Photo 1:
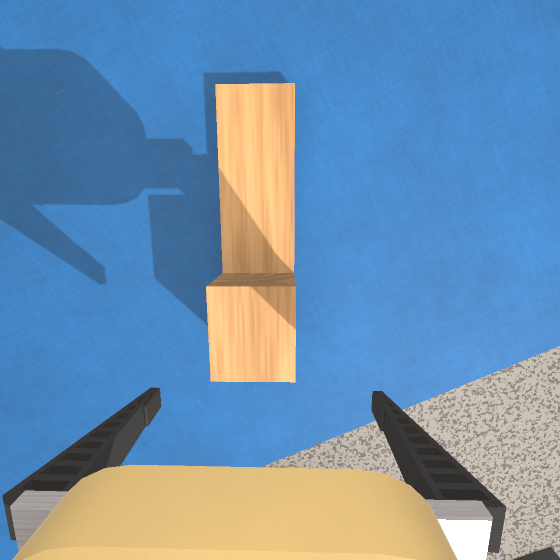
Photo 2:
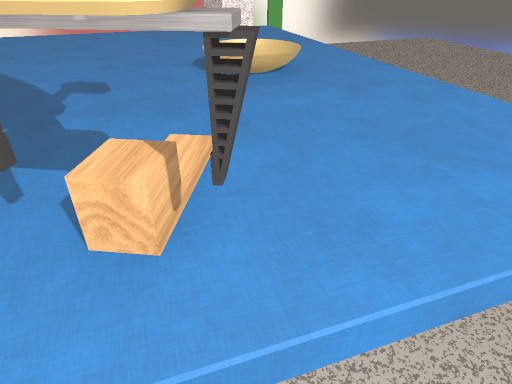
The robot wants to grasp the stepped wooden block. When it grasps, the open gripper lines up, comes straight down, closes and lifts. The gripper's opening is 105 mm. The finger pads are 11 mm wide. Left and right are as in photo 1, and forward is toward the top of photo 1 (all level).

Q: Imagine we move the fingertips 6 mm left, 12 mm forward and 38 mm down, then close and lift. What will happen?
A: It's held firmly, and lifts cleanly.

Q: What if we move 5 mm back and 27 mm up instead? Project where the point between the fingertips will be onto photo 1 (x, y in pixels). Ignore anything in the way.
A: (261, 446)

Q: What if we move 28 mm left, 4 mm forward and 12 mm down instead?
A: (215, 379)

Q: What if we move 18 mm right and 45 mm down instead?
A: (299, 359)

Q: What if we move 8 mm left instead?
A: (248, 398)
